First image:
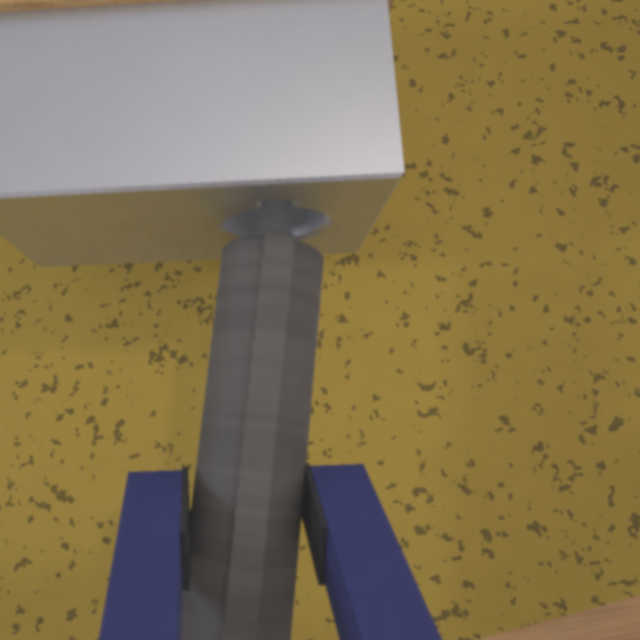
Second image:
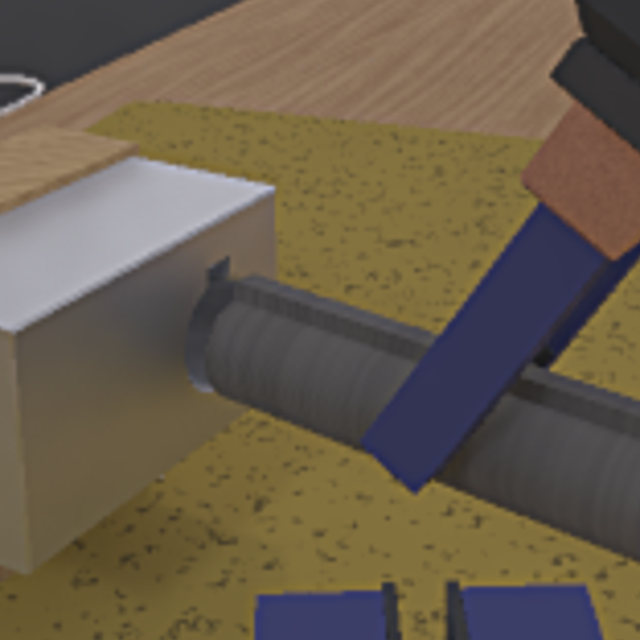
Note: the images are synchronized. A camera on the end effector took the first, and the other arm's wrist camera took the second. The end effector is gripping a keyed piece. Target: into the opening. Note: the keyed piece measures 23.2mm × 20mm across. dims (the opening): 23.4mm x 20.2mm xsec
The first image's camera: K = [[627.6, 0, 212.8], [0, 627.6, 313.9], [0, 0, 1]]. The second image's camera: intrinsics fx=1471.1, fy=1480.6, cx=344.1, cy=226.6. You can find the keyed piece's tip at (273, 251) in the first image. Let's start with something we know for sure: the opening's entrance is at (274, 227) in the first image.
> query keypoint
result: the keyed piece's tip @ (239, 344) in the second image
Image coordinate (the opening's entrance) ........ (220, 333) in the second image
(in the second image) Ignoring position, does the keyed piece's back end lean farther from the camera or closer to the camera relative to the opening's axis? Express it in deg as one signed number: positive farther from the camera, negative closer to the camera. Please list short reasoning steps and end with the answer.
Leading end at (239, 344)
50 mm back along its center line: (465, 427)
If it were straight, that would be at (488, 412)
The difference has a component of 14.7 px closer to the camera
At about 2.18 px/mm, that's 14.7 / 2.18 = 6.7 mm
Its back end leans asin(6.7 / 50) = 8° that way, so its leading end points farther from the camera
So: -8
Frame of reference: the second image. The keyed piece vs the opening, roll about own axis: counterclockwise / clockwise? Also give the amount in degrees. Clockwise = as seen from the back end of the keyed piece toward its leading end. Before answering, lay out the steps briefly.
Across its leading end, its midline runs from (238, 398) to (240, 289)
Matched to the opening, that would run from (240, 396) to (238, 290)
So it's rolled about 4° clockwise
So: clockwise, 4 degrees
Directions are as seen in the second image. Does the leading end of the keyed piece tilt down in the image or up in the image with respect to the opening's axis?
up
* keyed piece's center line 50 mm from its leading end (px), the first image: (245, 514)
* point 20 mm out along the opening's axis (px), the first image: (279, 327)
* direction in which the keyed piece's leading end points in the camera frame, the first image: [0.12, -0.97, 0.20]
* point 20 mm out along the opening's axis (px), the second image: (312, 358)
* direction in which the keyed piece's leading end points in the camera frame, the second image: [-0.78, -0.22, 0.58]
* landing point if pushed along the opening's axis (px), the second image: (218, 338)
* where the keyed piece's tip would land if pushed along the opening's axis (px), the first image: (271, 229)
